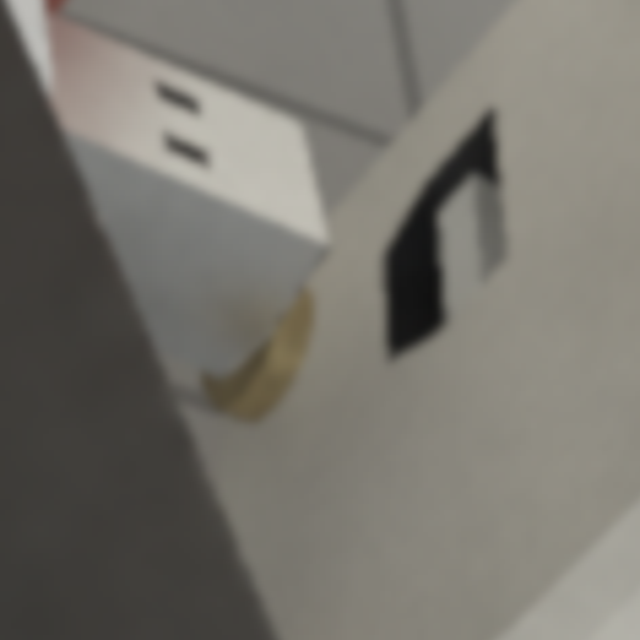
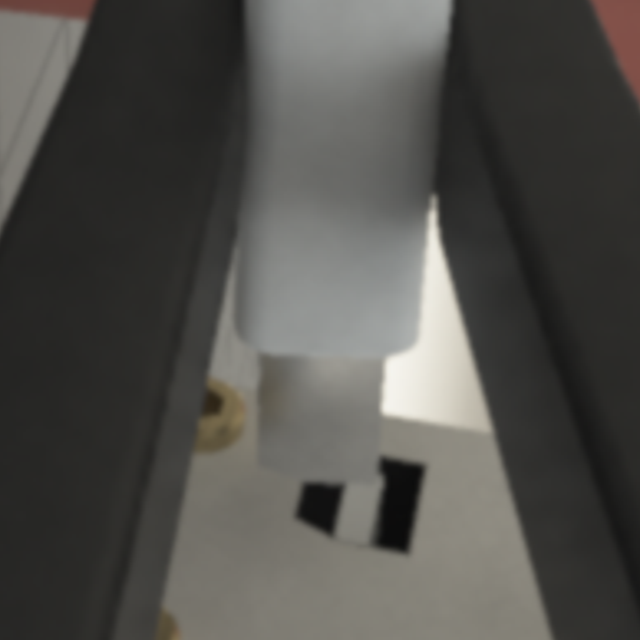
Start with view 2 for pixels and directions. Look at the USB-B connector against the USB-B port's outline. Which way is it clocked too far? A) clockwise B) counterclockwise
B
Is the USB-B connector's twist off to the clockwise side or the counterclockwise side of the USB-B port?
counterclockwise
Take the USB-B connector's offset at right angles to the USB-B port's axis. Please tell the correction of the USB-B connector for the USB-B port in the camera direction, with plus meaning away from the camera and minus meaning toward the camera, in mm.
+1.0 mm
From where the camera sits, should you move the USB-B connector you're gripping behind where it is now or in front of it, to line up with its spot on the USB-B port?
Behind
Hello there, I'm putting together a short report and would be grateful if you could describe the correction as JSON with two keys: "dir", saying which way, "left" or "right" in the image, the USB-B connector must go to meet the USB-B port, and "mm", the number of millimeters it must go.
{"dir": "right", "mm": 3.1}
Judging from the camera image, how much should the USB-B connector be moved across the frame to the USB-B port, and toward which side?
3.1 mm toward the right
